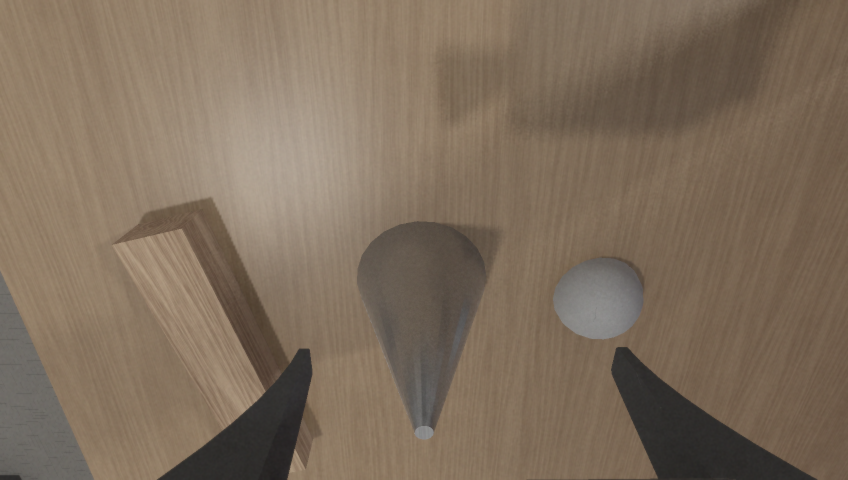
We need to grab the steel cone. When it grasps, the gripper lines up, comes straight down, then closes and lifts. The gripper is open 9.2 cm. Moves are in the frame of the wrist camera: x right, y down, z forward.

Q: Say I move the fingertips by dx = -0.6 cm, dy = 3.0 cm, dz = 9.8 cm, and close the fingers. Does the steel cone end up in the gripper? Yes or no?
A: No

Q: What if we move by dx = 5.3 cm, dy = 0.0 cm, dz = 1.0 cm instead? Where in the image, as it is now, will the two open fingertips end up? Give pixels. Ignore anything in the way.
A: (482, 352) and (763, 350)

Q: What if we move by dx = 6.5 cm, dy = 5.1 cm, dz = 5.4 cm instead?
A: (498, 450) and (717, 448)

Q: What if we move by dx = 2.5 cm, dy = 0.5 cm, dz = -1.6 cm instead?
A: (389, 392) and (730, 391)
